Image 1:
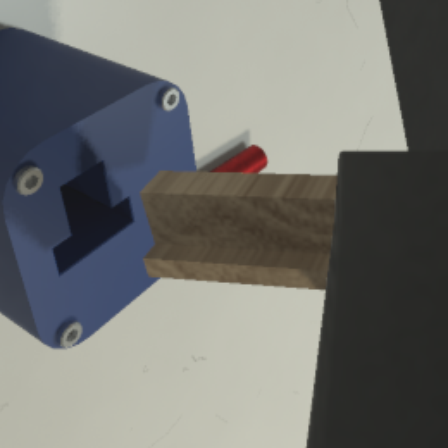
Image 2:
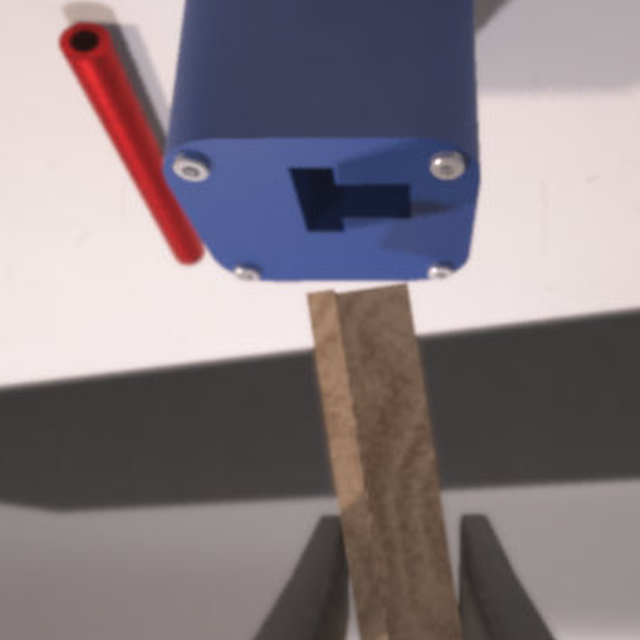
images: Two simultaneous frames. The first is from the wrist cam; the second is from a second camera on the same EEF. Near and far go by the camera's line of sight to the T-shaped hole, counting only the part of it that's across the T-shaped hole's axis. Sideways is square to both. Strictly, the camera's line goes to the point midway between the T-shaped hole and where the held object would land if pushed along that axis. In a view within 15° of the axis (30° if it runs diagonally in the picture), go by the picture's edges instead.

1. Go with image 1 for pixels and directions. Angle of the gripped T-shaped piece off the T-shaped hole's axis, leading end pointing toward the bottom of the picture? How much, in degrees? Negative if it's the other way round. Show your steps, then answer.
Leading end at (160, 216)
30 mm back along its center line: (300, 222)
If it were straight, that would be at (278, 275)
The difference has a component of 57.5 px toward the top of the picture
At about 5.77 px/mm, that's 57.5 / 5.77 = 10.0 mm
Its back end leans asin(10.0 / 30) = 19° that way, so its leading end points toward the bottom of the picture
Answer: 19
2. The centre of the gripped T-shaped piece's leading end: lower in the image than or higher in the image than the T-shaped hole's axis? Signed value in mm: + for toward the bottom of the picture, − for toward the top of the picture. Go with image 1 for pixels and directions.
-5.2
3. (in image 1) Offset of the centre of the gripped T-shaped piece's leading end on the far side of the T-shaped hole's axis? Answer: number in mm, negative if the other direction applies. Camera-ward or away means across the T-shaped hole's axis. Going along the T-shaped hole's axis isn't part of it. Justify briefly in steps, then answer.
Image 1: leading end at (160, 216), T-shaped hole at (90, 211)
Image 2: leading end at (359, 292), T-shaped hole at (355, 202)
Let g be the gap along the axis, d the offset away from image 1's camera, and s the offset downward in image 1
s ≈ -5.2 mm
In image 1 it looks 11.9 mm out along the axis: 0.72 g + 0.69 d + 0.02 s = 11.9
In image 2 it looks 1.1 mm across the axis (right is positive): -0.74 d - 0.67 s = 1.1
Solving: g = 13.6 mm, d = 3.2 mm
Answer: 3.2
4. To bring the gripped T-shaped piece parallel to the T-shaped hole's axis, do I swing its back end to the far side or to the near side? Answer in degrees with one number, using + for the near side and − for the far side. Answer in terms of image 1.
4
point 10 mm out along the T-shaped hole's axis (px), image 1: (124, 229)
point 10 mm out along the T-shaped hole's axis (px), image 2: (353, 256)
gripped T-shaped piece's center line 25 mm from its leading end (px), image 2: (382, 439)
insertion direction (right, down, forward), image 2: [-0.01, -0.95, 0.31]
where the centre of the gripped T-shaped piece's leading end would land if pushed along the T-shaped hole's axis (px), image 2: (361, 222)
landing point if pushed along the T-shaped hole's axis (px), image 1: (114, 193)
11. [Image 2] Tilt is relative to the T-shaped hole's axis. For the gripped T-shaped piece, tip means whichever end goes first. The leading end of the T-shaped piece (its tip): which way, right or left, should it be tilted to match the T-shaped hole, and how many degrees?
Right, 10°
